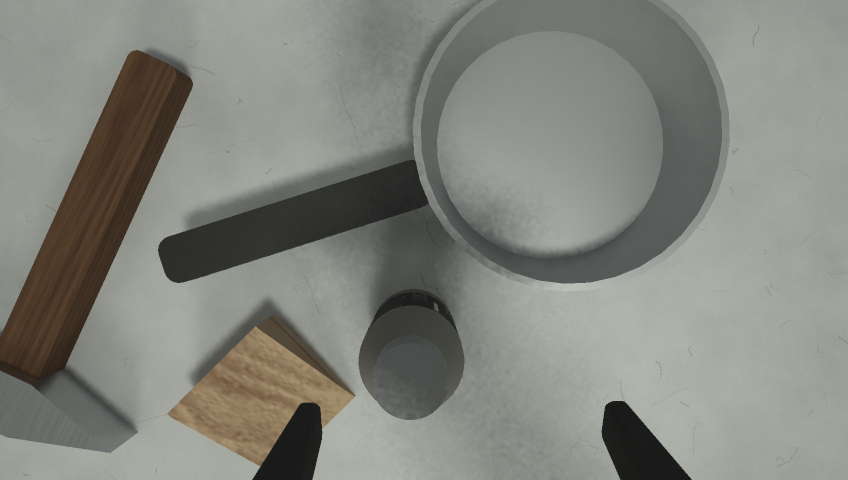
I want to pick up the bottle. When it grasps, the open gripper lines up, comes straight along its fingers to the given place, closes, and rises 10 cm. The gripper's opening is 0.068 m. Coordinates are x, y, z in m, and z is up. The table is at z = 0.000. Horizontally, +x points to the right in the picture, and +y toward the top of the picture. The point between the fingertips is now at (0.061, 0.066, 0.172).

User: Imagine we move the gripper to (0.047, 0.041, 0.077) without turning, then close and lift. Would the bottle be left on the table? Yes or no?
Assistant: Yes

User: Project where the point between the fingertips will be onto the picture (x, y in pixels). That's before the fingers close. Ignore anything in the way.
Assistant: (410, 402)
